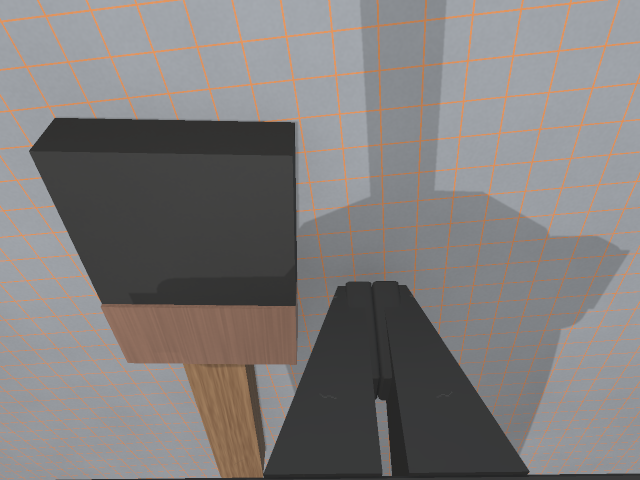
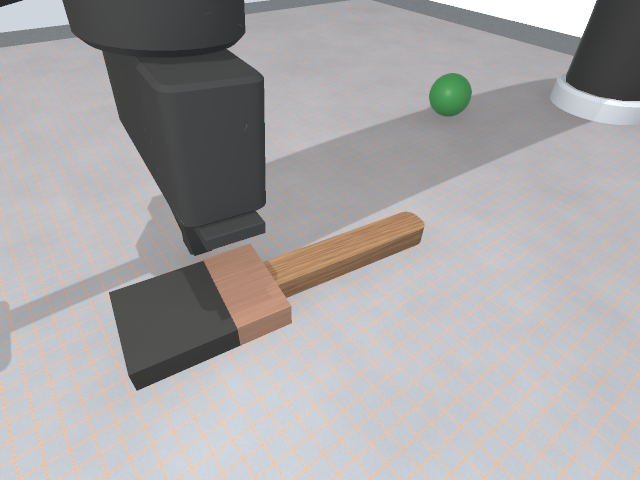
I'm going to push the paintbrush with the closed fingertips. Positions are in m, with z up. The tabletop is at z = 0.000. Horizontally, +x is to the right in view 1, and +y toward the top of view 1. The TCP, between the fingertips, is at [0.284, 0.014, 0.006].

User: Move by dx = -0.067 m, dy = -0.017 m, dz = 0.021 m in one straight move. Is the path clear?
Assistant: No.

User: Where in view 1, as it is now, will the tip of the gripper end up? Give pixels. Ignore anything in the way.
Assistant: [109, 401]

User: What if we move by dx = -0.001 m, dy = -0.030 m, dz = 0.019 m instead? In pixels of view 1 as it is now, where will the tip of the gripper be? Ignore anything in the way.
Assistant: [363, 413]

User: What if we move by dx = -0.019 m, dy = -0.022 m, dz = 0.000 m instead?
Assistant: [302, 342]

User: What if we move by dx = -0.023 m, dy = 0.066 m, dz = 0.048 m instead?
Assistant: [217, 250]

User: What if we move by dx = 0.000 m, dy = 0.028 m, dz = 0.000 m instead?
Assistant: [380, 213]
